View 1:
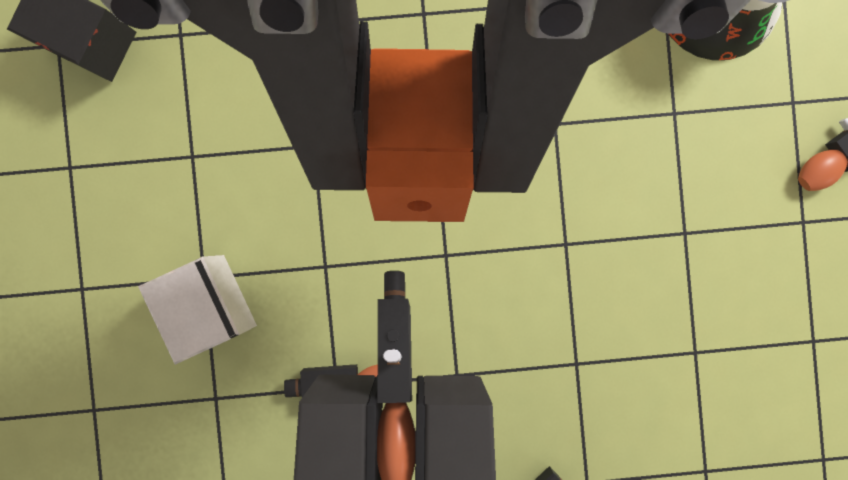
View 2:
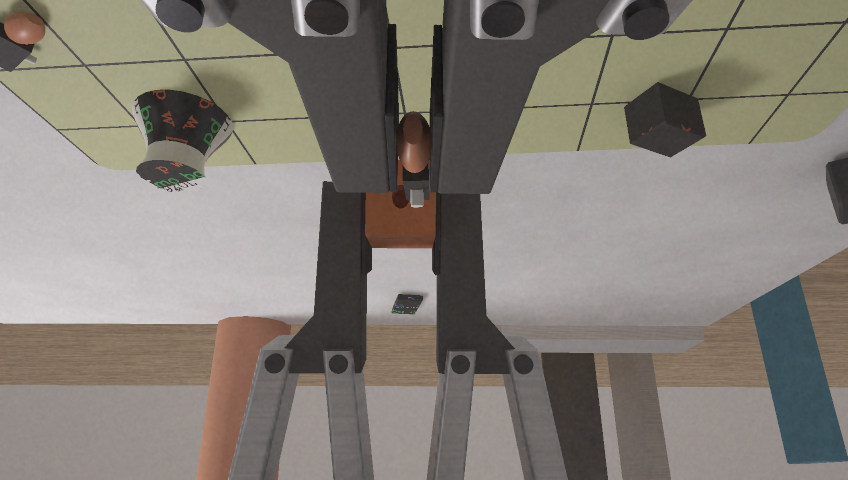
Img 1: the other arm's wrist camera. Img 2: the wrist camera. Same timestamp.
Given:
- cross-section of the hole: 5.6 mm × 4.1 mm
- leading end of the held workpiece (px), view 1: (394, 273)
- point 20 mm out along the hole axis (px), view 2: (398, 173)
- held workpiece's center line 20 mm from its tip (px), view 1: (395, 401)
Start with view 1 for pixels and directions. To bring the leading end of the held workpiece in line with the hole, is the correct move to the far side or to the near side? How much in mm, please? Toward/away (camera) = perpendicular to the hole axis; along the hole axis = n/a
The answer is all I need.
0.4 mm to the near side
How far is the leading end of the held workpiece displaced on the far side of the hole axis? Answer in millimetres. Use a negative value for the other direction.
0.4
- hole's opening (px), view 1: (419, 206)
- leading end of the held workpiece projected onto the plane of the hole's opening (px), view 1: (396, 206)
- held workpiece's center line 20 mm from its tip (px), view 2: (415, 154)
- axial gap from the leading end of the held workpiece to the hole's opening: 11.4 mm
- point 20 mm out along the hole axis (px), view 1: (417, 327)
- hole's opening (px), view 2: (400, 196)
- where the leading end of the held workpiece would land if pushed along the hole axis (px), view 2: (417, 195)
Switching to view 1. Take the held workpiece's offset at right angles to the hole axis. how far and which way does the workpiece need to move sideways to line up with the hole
3.9 mm right
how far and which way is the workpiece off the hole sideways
3.9 mm left
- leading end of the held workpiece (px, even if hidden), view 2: (418, 183)
